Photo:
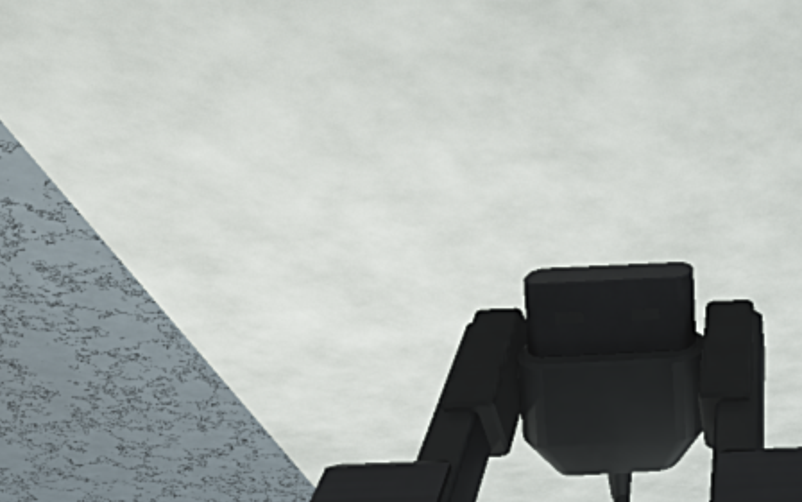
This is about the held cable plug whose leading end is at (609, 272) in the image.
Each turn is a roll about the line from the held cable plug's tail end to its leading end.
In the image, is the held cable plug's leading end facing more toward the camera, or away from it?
Toward
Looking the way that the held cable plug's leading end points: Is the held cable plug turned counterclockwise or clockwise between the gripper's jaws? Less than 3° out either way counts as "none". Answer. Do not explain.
none
